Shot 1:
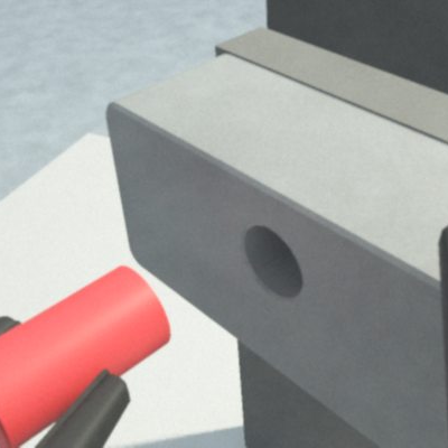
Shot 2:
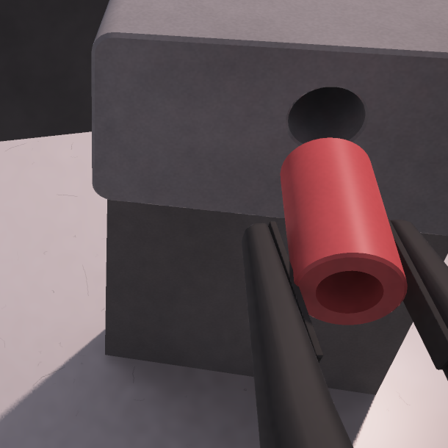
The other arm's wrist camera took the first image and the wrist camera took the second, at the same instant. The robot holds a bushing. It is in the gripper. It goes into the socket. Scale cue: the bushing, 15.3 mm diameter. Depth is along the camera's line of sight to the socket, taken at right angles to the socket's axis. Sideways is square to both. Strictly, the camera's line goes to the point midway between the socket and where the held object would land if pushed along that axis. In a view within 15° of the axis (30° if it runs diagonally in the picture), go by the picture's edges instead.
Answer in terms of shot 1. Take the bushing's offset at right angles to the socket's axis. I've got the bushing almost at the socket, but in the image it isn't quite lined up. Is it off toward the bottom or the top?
top

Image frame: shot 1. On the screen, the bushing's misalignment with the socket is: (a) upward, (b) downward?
(a) upward

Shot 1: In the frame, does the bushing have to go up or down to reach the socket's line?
It has to go down in the frame.
